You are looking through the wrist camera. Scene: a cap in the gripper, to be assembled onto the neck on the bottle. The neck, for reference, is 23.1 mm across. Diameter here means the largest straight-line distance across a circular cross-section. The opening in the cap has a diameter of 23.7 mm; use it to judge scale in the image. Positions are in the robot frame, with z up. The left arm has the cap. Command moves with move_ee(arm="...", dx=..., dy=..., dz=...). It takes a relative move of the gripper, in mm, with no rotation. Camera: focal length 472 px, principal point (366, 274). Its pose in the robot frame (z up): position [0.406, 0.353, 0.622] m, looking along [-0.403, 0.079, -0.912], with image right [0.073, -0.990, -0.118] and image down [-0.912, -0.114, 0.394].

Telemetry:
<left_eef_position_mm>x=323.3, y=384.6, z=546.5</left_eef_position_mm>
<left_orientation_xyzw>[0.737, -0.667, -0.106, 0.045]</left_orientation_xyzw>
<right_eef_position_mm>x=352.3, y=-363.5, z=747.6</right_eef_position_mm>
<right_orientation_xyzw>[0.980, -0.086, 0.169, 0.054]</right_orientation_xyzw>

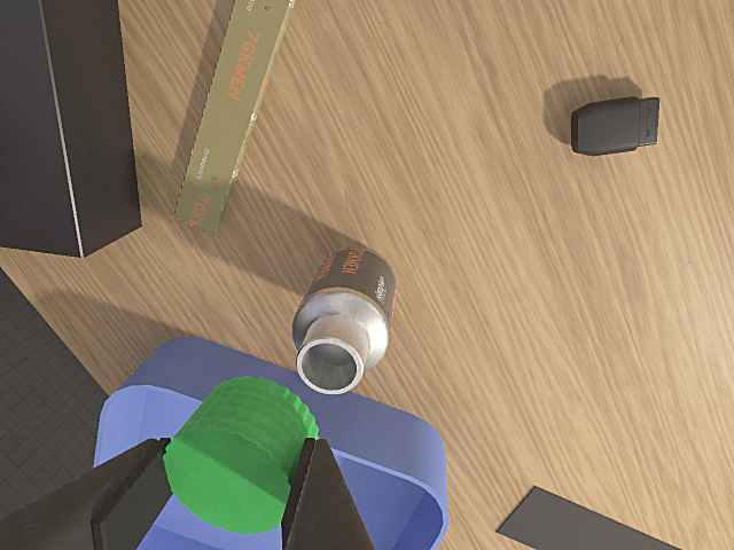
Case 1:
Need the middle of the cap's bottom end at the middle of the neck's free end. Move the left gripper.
move_ee(arm="left", dx=-11.8, dy=-8.6, dz=-44.3)
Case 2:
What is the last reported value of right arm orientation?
[0.980, -0.086, 0.169, 0.054]
